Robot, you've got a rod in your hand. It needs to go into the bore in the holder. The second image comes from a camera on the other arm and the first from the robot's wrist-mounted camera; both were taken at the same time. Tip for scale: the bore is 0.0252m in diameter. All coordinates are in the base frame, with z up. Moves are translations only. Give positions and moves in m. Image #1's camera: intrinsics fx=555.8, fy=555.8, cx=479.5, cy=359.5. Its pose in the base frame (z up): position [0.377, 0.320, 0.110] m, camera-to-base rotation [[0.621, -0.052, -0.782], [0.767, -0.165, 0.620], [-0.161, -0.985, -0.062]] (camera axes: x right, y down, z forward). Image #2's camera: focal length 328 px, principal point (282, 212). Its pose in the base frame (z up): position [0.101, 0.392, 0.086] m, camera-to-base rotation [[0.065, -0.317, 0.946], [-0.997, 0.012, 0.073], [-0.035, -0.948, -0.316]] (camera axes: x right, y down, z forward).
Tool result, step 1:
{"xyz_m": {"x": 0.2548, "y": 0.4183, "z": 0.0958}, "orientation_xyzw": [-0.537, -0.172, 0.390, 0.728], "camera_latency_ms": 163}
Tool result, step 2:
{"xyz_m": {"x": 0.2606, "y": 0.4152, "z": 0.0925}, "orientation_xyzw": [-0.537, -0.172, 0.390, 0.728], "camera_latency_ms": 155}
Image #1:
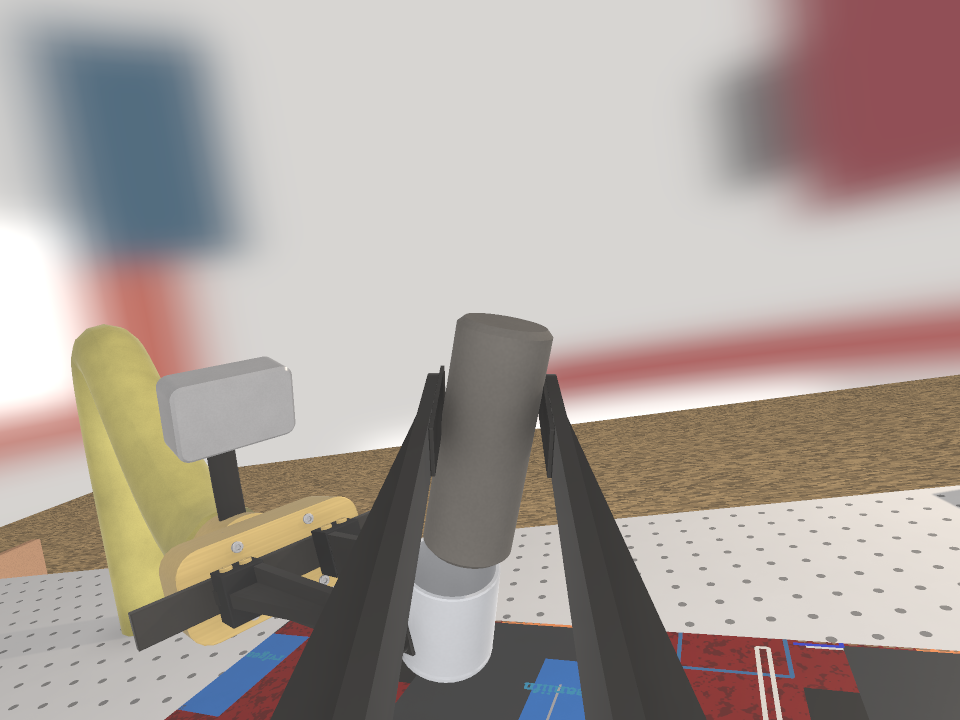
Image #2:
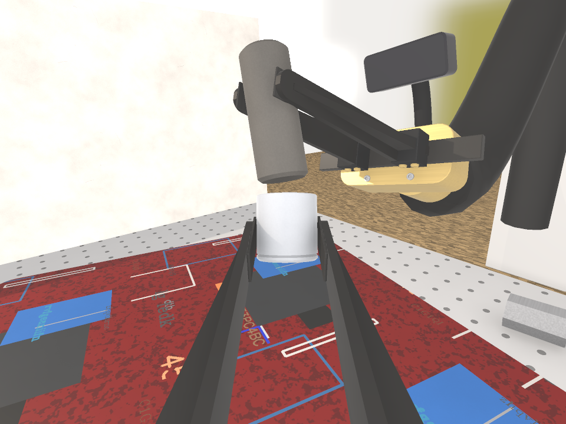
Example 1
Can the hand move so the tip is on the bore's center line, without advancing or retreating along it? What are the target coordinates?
{"x": 0.2570, "y": 0.4135, "z": 0.0939}

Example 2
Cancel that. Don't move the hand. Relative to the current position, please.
{"x": 0.0000, "y": 0.0000, "z": 0.0000}
